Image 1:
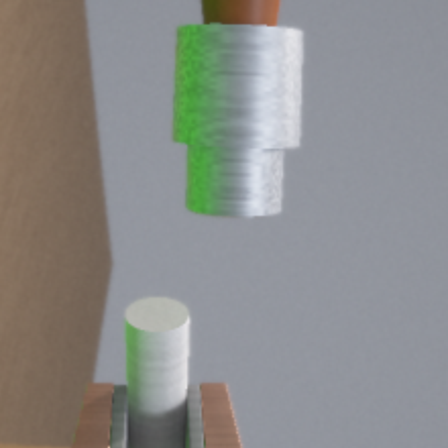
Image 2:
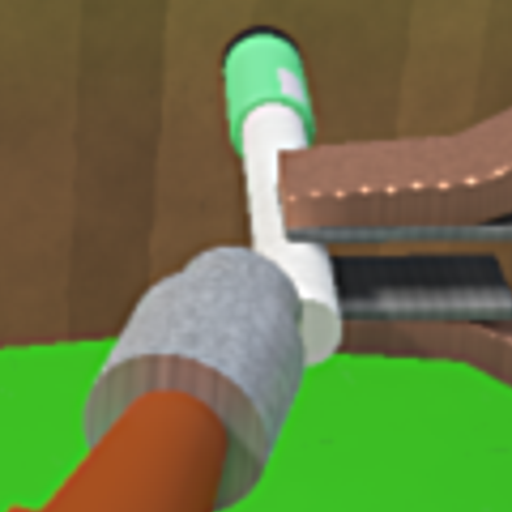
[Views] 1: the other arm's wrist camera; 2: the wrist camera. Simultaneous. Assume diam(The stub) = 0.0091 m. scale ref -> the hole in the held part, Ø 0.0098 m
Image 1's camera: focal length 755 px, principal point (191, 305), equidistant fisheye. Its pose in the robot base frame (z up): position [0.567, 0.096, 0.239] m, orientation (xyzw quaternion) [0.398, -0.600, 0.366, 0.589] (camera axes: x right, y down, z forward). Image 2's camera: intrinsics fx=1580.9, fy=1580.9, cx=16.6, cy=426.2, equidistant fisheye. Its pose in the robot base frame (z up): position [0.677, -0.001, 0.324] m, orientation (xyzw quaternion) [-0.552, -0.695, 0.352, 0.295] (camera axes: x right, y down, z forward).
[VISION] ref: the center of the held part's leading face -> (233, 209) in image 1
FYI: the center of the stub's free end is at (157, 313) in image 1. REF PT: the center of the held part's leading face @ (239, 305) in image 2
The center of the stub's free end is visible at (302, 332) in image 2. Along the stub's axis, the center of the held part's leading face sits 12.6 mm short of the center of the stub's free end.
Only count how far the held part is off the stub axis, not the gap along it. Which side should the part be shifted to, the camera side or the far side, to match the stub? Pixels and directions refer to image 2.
The far side, 12 mm.
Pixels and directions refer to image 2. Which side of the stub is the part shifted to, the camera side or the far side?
The camera side, 12 mm.
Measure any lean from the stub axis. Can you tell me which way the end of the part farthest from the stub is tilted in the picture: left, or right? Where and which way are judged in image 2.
Left
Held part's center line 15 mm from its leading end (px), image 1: (237, 104)
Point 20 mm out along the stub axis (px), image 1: (157, 182)
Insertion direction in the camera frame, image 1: [-0.03, 0.84, 0.53]
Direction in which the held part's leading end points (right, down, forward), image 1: [-0.03, 0.96, 0.29]
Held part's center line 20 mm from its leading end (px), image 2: (190, 404)
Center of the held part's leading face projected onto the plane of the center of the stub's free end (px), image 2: (235, 249)
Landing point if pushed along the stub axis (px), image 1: (228, 285)
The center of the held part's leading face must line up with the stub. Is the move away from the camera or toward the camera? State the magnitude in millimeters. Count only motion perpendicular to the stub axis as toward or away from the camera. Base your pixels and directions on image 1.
8 mm toward
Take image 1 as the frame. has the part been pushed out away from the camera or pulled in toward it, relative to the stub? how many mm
pushed out away from the camera, 8 mm
